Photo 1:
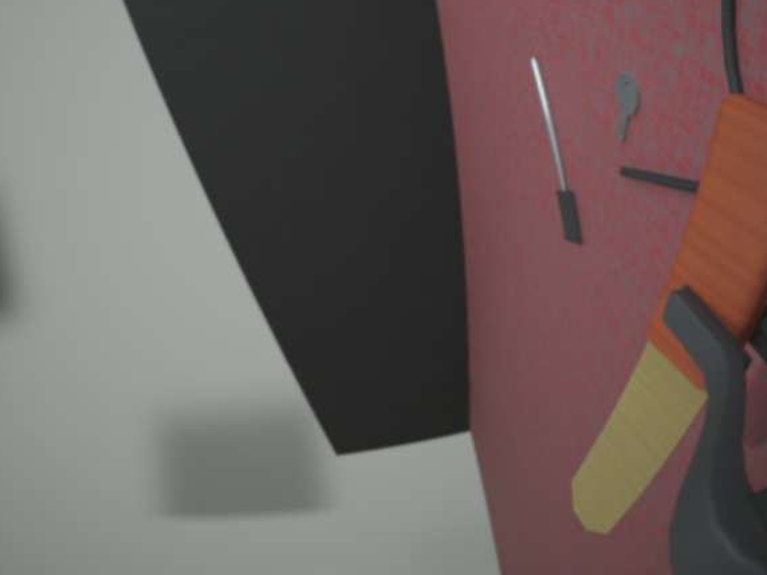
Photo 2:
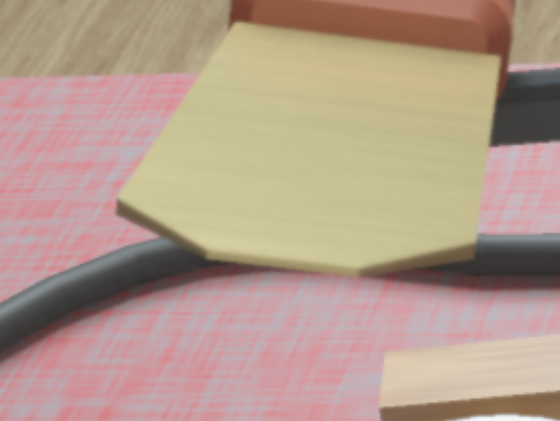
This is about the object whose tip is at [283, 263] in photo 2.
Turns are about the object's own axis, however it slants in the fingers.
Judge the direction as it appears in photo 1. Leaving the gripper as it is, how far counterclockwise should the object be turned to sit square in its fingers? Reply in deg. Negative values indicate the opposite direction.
-12

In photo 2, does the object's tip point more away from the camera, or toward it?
Toward
